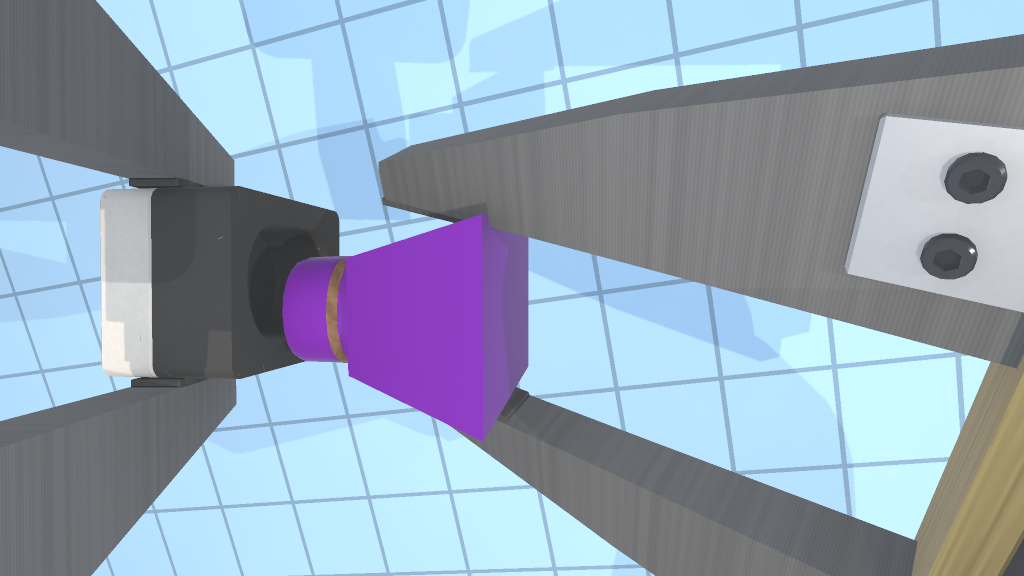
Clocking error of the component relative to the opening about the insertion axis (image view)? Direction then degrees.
CCW 3.5 deg
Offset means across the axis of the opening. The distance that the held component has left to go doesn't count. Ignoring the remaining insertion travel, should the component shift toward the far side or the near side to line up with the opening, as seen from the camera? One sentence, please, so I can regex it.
It should shift toward the near side.
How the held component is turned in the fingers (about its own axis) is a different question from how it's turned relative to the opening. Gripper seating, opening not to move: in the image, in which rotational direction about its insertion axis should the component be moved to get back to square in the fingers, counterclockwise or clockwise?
Counterclockwise
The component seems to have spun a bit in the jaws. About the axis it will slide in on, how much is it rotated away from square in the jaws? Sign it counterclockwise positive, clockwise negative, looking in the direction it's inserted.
-29.2°
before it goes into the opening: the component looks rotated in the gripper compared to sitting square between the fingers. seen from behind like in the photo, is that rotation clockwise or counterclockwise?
clockwise
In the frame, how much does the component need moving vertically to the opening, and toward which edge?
5 mm, toward the top edge
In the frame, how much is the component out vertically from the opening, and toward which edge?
5 mm, toward the bottom edge
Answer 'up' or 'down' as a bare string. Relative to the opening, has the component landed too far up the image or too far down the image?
down
